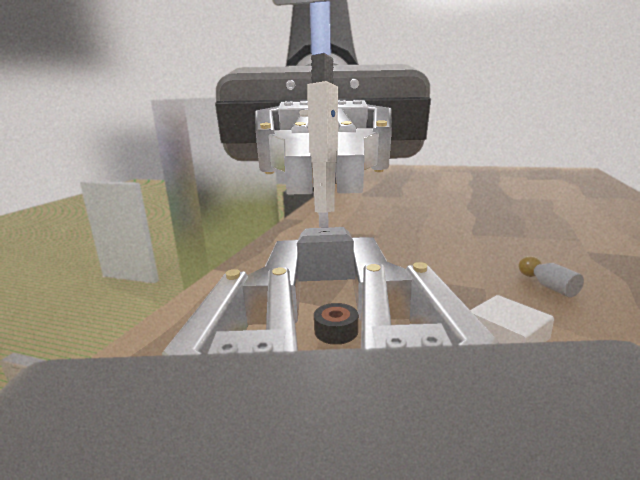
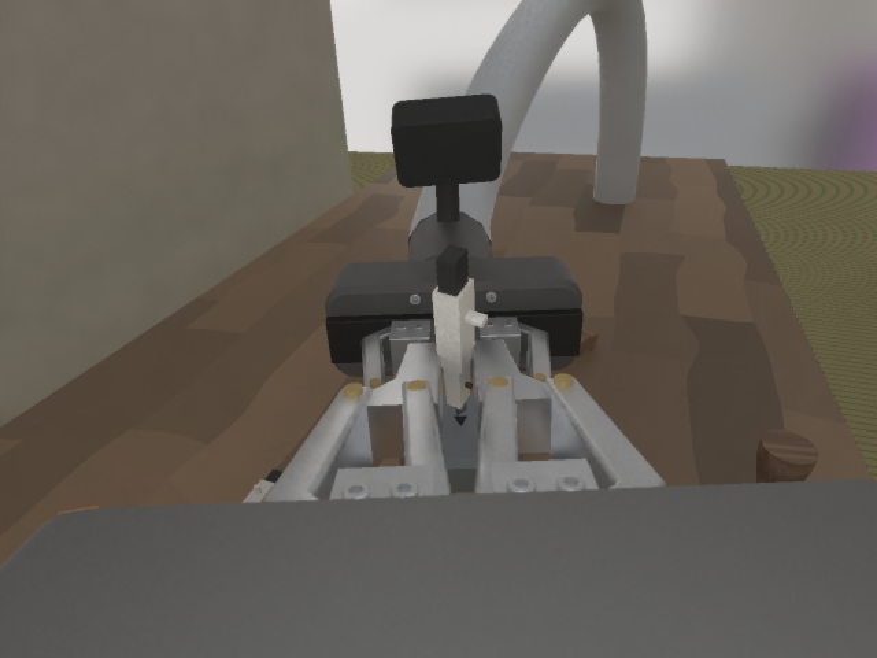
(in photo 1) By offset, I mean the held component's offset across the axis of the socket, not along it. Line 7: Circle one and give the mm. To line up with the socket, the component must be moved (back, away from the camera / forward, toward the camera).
Back, away from the camera, 2 mm
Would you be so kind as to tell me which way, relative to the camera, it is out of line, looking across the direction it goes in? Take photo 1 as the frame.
Toward the camera
